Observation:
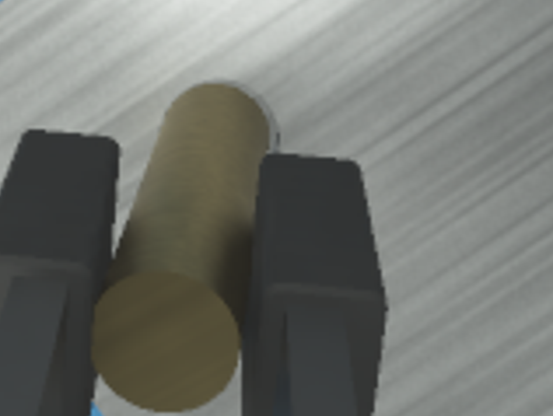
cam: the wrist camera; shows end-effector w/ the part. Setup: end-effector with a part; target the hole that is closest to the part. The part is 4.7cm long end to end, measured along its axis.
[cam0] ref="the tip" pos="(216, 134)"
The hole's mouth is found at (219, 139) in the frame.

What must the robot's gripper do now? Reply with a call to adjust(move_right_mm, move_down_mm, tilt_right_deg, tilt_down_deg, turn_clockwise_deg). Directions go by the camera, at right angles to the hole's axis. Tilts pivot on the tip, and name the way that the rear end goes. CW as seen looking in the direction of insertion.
adjust(0.4, 1.1, 5, -9, 0)

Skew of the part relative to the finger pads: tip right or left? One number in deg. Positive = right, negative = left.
5

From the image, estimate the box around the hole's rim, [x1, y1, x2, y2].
[158, 79, 279, 198]

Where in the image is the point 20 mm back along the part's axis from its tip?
(198, 205)

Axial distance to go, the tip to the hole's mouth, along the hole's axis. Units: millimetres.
Unclear from nearly end-on: roughly 0 to 12 mm. A look from the side would settle it.

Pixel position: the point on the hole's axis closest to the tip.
(219, 143)
